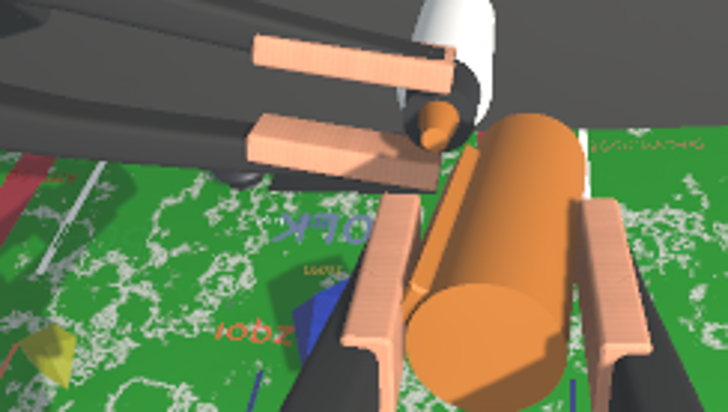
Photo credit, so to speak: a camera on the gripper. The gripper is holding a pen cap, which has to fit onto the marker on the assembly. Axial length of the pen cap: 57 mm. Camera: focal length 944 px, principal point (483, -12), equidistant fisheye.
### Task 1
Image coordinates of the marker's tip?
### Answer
(434, 140)
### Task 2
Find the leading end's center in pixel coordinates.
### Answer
(529, 164)
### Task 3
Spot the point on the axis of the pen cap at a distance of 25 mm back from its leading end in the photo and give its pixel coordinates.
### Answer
(514, 230)
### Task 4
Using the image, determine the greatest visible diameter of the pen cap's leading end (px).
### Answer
112
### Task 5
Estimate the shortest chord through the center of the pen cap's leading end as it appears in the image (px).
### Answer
101
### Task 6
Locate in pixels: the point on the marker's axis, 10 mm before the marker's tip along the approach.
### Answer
(430, 162)
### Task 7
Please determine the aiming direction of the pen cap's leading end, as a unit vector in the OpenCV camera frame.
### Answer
[0.14, -0.23, 0.96]
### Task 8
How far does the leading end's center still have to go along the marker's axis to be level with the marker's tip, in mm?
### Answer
6.3 mm
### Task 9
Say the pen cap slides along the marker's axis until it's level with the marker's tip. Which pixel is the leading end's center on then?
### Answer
(529, 150)
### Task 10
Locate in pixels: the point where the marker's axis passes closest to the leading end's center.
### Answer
(432, 154)
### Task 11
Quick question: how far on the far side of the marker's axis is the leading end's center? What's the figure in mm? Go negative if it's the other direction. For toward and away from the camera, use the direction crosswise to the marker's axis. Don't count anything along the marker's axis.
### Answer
0.8
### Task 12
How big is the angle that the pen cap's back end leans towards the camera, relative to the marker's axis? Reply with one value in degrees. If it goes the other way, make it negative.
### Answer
0
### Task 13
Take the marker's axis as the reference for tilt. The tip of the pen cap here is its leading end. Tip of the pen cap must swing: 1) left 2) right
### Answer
1
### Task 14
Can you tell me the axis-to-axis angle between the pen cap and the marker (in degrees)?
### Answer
7
